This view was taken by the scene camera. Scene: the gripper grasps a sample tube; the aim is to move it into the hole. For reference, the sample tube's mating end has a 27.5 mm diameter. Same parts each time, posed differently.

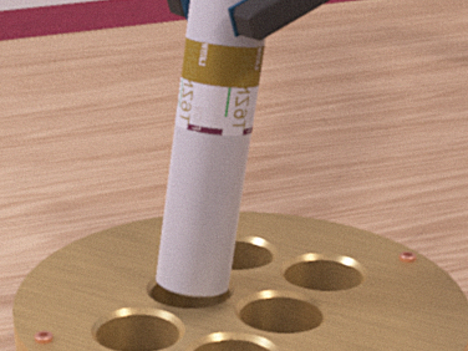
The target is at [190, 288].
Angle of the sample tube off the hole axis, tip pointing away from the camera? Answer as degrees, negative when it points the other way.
-7
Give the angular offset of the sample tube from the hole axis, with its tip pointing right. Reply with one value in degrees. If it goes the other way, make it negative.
-7
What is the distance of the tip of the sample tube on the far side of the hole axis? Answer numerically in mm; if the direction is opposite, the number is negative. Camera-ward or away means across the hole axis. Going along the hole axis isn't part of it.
-3.4
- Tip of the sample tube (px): [191, 285]
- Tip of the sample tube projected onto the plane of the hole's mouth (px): [191, 292]
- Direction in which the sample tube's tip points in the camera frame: [-0.09, 0.92, 0.37]

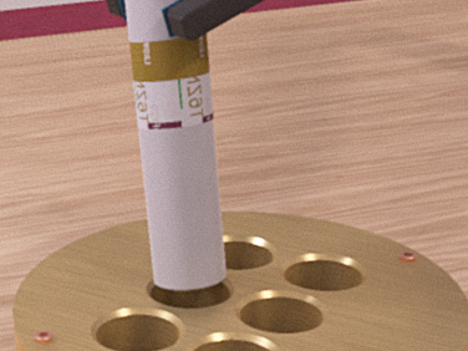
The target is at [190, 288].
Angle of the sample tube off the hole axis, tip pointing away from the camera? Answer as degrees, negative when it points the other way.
-9
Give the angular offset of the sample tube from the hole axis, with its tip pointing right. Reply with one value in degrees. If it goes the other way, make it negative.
+5
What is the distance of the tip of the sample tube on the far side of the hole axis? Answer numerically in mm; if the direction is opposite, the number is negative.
0.0
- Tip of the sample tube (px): [190, 280]
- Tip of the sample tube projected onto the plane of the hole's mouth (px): [190, 288]
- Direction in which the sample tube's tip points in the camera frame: [0.12, 0.94, 0.32]

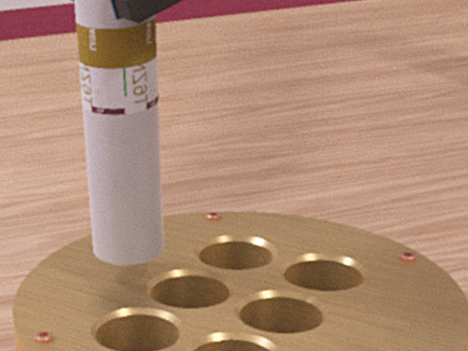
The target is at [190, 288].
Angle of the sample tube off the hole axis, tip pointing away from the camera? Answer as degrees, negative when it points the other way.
+3
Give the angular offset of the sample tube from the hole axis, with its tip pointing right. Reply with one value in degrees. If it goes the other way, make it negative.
+1
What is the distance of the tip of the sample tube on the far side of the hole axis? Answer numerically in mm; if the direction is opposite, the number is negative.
+11.6
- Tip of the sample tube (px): [128, 250]
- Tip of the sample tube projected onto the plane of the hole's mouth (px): [129, 275]
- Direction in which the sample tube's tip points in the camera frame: [0.07, 0.86, 0.51]

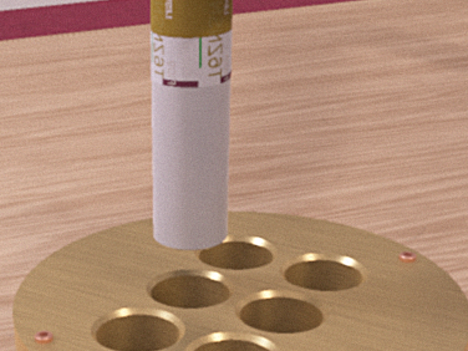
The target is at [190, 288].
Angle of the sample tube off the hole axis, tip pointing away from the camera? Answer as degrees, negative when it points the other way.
0
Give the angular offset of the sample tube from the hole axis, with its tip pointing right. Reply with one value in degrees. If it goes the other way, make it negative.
0
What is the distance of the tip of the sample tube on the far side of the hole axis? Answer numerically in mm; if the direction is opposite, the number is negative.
0.0
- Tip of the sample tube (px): [190, 236]
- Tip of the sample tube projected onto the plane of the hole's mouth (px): [190, 288]
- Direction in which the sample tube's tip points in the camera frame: [0.04, 0.88, 0.47]

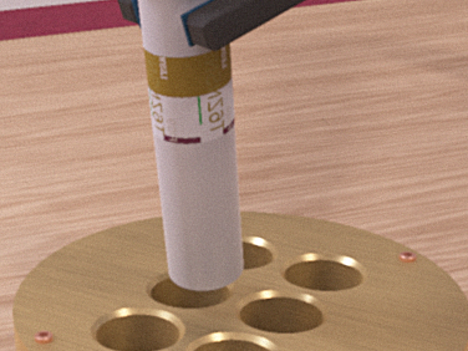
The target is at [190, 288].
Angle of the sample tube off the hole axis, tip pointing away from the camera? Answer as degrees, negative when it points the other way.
+10
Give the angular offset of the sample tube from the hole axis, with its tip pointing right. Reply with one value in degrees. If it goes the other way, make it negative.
+5
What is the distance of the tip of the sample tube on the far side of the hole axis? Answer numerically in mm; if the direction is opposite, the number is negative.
-9.7
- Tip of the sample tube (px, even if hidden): [206, 270]
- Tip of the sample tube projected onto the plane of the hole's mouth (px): [205, 299]
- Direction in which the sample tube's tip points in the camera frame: [0.14, 0.79, 0.60]
